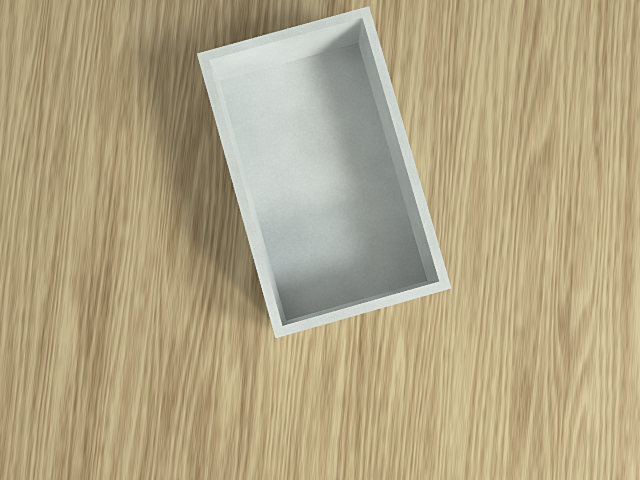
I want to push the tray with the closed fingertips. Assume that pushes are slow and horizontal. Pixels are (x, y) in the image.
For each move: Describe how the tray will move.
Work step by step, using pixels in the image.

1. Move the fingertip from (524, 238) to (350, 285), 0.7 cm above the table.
Center of mass: (322, 177)
Looking along the push, its line passes 5.0 cm left of the center of mass.
Pushing on the left turns it clockwise.
Answer: It slides, and turns clockwise by about 30° (seen from above).
